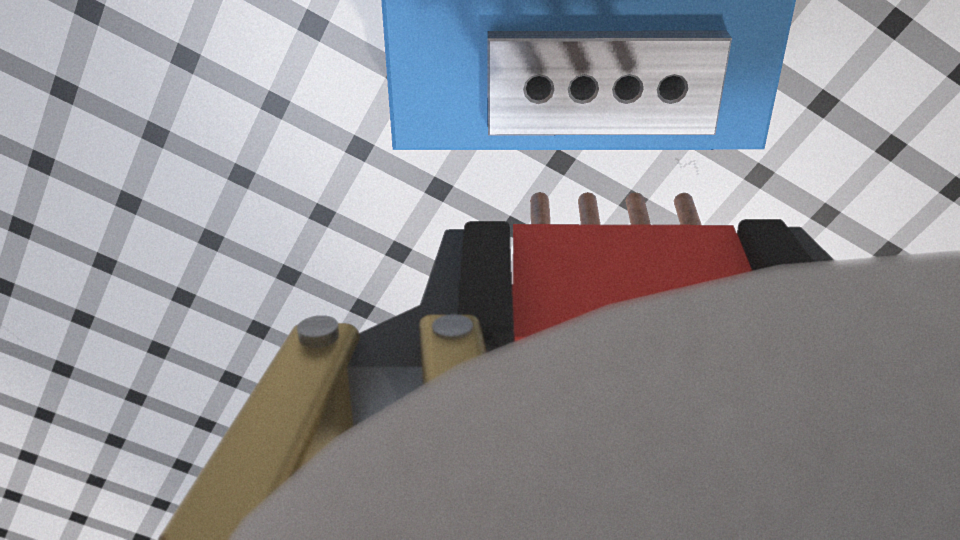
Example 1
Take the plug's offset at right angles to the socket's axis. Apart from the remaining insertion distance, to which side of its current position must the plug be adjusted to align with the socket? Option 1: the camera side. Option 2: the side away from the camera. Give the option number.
1
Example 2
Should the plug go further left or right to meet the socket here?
right
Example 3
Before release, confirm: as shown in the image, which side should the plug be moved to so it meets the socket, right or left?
Right
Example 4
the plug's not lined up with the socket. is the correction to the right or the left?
to the right
